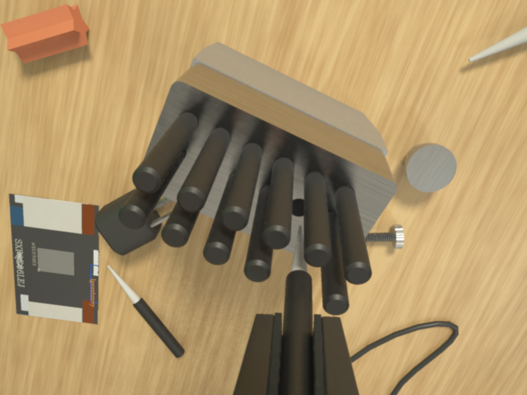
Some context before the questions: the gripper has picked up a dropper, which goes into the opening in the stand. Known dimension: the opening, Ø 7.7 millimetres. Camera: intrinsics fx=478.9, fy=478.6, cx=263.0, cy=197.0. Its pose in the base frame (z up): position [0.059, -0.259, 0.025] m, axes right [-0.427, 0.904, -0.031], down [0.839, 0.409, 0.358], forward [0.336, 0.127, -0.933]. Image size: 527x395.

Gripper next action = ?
It's lined up and straight, so guide it straight in.

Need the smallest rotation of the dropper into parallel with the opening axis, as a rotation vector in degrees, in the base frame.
[0, 0, 0]

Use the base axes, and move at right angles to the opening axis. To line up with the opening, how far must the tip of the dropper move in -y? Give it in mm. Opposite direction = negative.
1

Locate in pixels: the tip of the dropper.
(300, 226)

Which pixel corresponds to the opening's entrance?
(298, 207)

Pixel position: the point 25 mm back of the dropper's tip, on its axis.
(299, 269)

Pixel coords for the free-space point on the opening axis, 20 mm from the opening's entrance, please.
(298, 235)

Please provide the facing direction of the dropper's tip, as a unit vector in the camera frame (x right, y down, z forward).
[0.08, -0.45, 0.89]

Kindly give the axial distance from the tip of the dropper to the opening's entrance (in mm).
14

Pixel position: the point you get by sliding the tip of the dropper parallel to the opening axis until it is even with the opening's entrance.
(300, 207)
